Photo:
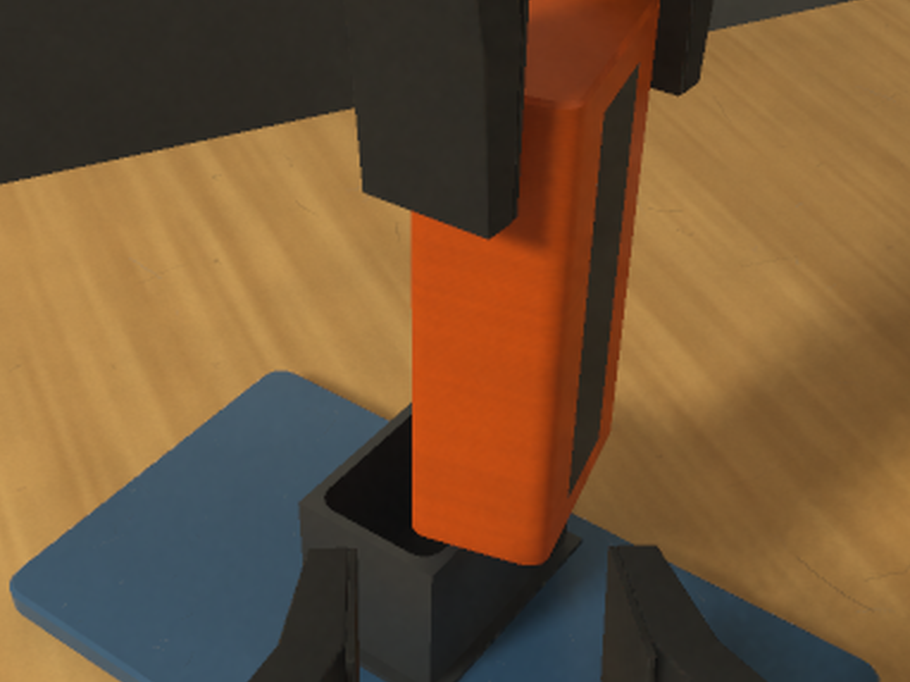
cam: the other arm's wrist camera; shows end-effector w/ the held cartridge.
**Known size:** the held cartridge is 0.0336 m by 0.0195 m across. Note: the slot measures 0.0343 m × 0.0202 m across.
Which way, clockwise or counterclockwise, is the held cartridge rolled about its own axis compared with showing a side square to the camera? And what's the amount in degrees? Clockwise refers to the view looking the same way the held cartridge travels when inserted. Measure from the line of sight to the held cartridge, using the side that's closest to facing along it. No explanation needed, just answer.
clockwise, 17°
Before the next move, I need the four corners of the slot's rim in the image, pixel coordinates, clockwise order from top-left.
(314, 500), (453, 376), (563, 428), (429, 563)
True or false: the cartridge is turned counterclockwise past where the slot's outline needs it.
True
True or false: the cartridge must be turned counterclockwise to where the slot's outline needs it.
False
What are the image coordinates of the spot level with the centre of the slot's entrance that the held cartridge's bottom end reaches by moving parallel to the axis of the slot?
(513, 495)
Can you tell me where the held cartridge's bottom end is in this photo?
(514, 477)
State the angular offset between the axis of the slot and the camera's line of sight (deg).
46°
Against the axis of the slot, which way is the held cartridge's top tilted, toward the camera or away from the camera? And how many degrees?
away, 3°
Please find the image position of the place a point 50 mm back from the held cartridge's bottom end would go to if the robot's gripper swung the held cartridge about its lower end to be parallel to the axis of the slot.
(537, 172)
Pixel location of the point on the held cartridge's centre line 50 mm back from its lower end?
(534, 159)
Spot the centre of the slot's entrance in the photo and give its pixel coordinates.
(442, 463)
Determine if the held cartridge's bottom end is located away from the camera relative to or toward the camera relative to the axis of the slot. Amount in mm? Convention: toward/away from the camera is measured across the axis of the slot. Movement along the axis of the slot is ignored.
toward, 5.9 mm
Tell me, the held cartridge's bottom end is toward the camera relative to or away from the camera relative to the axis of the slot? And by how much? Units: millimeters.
toward, 5.9 mm
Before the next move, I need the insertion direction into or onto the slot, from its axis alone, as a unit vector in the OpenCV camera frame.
[0.00, 0.73, 0.68]
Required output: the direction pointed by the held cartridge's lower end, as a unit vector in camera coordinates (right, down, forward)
[0.01, 0.77, 0.64]
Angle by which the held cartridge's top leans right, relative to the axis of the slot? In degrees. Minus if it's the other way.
0
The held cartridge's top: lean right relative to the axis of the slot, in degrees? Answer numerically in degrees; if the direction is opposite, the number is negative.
0
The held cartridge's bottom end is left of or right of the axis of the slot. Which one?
right
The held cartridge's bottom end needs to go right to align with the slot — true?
no
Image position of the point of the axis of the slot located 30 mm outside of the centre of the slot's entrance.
(446, 299)
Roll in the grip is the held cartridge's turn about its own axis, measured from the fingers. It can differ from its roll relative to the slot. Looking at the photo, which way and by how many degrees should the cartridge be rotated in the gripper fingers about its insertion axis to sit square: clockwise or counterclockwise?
clockwise, 14°
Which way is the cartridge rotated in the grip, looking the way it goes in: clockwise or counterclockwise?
counterclockwise
